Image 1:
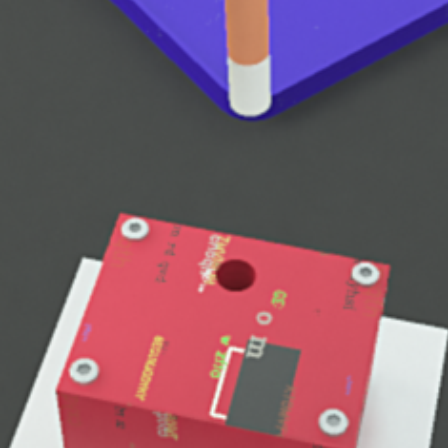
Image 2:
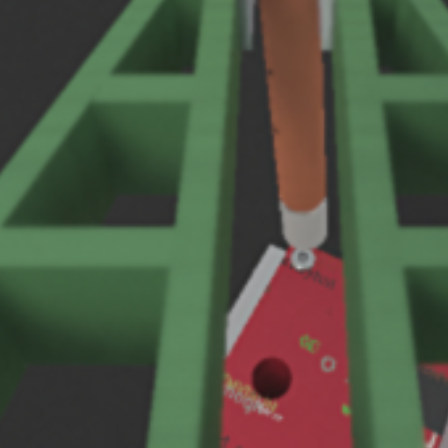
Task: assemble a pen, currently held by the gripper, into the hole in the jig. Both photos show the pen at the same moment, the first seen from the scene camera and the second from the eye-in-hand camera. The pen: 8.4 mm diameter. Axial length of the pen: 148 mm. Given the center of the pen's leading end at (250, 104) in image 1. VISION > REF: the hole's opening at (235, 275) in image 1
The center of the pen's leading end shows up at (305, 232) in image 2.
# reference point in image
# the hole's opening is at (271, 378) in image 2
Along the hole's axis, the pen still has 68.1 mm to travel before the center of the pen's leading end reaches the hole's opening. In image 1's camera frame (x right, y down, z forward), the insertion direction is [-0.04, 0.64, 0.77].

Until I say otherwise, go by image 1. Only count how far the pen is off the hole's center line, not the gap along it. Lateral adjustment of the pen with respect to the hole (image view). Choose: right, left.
Left
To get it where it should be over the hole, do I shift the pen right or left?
left
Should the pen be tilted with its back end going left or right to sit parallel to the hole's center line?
right
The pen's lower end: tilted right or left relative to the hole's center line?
right
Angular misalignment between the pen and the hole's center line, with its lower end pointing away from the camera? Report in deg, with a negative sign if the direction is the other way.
-2
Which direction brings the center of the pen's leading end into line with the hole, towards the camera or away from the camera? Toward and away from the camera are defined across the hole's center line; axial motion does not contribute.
away
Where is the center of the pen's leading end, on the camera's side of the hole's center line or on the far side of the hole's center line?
camera's side
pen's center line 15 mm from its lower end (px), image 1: (248, 50)
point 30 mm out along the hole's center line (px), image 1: (238, 197)
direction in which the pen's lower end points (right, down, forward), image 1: [0.02, 0.67, 0.75]
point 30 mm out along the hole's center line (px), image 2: (269, 322)
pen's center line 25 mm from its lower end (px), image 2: (300, 159)
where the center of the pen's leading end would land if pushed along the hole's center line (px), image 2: (301, 378)
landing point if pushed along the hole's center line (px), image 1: (242, 298)
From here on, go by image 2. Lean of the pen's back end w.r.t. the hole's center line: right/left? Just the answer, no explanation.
left
